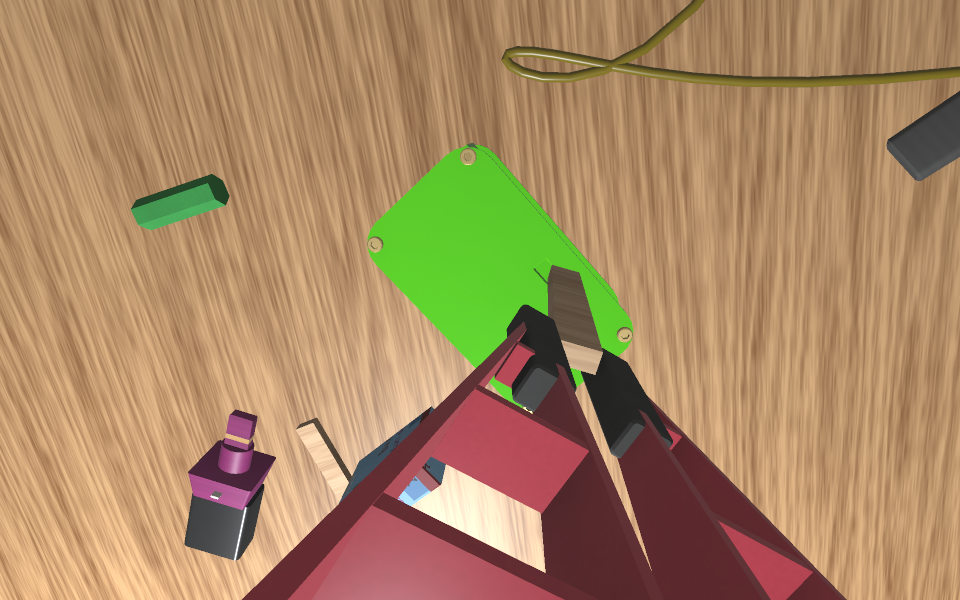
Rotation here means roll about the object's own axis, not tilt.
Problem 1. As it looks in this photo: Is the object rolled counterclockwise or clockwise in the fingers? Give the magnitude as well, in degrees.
16 degrees counterclockwise
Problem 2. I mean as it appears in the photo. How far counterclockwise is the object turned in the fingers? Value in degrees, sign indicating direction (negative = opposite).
16
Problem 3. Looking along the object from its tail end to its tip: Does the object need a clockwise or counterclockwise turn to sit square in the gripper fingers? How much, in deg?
16 degrees clockwise
